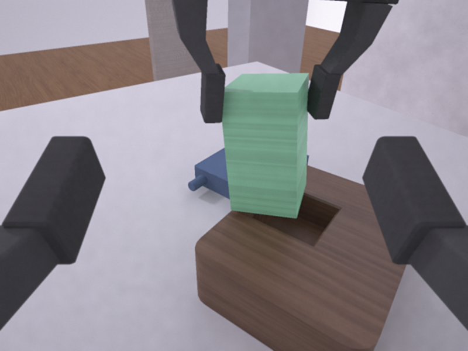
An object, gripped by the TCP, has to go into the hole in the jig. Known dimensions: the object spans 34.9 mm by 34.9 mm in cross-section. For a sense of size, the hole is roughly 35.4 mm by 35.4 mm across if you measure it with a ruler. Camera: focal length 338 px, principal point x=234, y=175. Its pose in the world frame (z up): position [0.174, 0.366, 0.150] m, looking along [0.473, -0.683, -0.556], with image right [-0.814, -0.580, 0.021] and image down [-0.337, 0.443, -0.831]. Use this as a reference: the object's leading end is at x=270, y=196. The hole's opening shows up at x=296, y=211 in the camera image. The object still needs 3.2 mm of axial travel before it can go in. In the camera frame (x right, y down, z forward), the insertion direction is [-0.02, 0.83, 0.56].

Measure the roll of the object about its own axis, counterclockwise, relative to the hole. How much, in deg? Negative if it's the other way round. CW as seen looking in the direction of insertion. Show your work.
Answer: Across its lower end, its midline runs from x=240, y=193 to x=301, y=199
Matched to the hole, that would run from x=244, y=188 to x=298, y=204
So it's rolled about 17° counterclockwise
Answer: 17
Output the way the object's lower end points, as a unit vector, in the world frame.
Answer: [-0.13, 0.01, -0.99]
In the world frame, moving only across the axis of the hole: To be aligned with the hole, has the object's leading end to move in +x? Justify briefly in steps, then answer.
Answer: Move right ≈ 15.4 mm, along [-0.91, -0.41, 0.00]
Move away from the camera ≈ -6.4 mm, along [0.41, -0.91, 0.00]
x: 15.4 × -0.91 + -6.4 × 0.41 = -16.6 mm
Answer: No
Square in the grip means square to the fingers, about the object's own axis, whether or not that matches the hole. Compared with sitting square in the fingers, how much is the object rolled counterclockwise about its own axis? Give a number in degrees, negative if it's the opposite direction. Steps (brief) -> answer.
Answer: Across its lower end, its midline runs from x=240, y=193 to x=301, y=199
Square in the fingers, that would run from x=240, y=202 to x=299, y=190
So it's rolled about 33° clockwise
Answer: -33
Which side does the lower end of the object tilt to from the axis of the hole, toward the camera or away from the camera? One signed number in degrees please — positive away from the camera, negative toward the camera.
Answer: -4
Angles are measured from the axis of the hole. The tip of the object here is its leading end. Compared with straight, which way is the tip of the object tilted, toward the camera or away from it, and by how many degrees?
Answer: Toward the camera, 4°
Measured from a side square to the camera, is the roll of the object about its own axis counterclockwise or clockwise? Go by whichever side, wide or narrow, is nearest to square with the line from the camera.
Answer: Clockwise
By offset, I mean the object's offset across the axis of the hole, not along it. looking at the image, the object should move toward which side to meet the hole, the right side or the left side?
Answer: the right side
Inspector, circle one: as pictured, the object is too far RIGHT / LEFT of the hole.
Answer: Left
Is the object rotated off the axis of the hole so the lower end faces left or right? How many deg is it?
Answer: Right, 7°
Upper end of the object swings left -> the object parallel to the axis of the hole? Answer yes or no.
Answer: No
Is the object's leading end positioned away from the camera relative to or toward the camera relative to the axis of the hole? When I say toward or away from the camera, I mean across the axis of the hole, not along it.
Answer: Away
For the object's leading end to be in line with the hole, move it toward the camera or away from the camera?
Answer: Toward
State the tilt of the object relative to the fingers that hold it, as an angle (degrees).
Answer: 13°
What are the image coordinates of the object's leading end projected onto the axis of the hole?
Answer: x=297, y=207
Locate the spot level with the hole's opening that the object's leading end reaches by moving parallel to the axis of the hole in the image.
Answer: x=269, y=200
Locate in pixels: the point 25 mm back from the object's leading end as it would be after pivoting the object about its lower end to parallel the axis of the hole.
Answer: x=274, y=158
